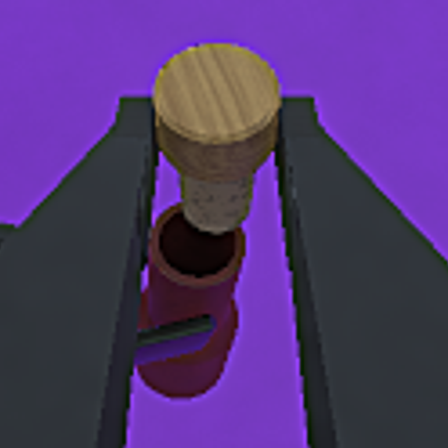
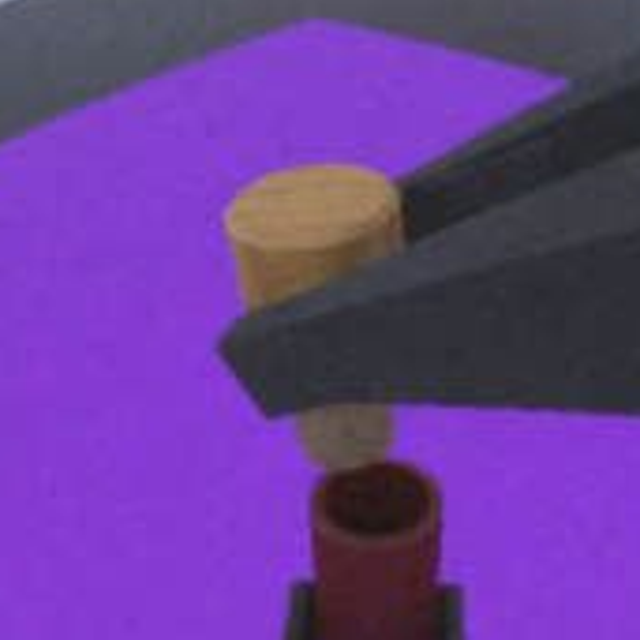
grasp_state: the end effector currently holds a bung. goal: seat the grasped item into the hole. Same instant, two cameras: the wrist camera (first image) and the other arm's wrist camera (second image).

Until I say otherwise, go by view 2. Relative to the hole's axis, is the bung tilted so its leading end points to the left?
No
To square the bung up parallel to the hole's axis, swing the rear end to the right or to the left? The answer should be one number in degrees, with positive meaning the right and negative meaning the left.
5
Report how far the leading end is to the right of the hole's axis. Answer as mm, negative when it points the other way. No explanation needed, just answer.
-4.1
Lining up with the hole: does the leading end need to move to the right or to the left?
Right
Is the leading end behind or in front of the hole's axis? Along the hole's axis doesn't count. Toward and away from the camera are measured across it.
Behind
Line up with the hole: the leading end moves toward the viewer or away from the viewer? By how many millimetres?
Toward, 5.4 mm
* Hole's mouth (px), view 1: (197, 241)
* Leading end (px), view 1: (216, 202)
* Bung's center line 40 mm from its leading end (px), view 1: (216, 88)
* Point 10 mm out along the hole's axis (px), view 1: (200, 222)
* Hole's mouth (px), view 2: (375, 498)
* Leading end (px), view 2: (347, 436)
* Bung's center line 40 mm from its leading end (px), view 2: (310, 198)
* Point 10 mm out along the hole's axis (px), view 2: (375, 447)
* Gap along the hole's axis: 7.7 mm
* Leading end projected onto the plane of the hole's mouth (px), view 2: (348, 475)
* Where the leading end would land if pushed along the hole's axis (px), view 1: (214, 217)
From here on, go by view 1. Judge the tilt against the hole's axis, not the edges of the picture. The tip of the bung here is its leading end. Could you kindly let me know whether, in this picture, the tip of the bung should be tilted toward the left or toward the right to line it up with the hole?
The tip should be tilted toward the left.
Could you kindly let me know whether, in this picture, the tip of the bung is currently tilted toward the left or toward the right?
The tip is tilted toward the right.
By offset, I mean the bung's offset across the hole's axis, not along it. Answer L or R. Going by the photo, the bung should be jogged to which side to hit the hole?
L
